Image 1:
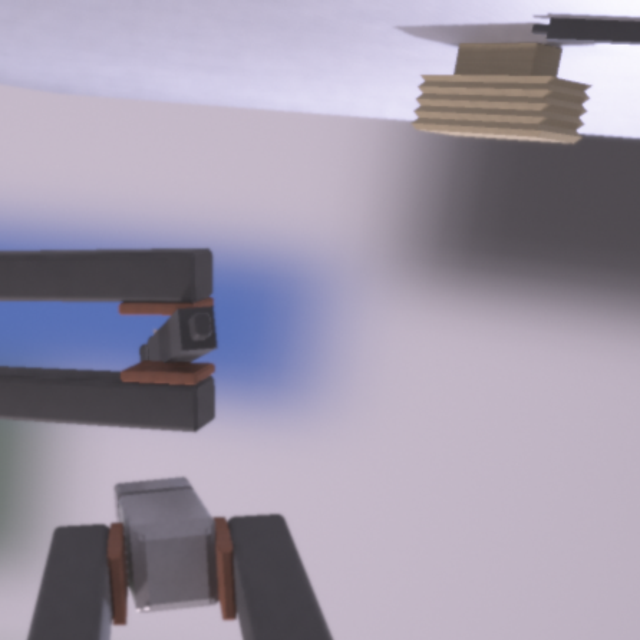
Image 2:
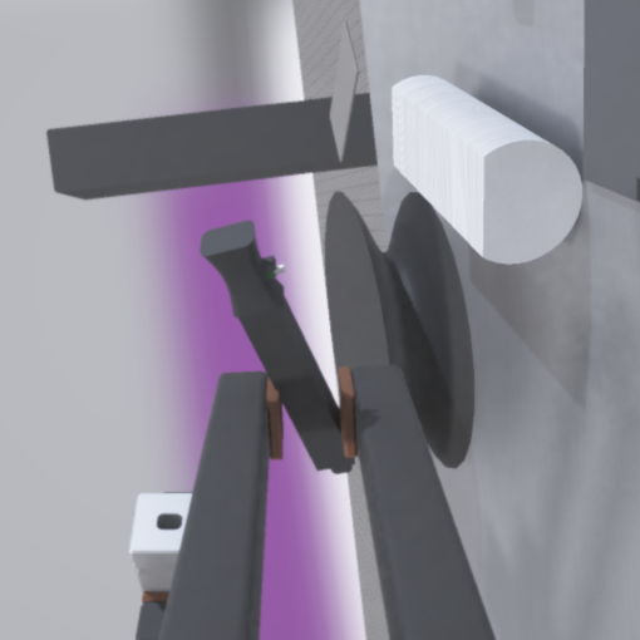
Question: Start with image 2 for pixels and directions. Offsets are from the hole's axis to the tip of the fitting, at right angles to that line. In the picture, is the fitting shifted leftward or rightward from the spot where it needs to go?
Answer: It's shifted rightward.
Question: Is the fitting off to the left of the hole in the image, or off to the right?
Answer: It's off to the right.
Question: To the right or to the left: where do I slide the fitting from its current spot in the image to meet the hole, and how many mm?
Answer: To the left, 32.9 mm
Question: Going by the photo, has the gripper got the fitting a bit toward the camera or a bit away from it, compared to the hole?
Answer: A bit away from the camera, 5.7 mm.
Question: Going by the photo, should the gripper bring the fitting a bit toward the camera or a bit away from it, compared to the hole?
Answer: A bit toward the camera, 5.7 mm.
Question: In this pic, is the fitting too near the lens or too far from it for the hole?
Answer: Too far
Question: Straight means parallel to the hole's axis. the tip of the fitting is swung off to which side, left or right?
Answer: right
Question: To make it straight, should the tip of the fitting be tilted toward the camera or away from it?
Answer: The tip should be tilted 2° away from the camera.
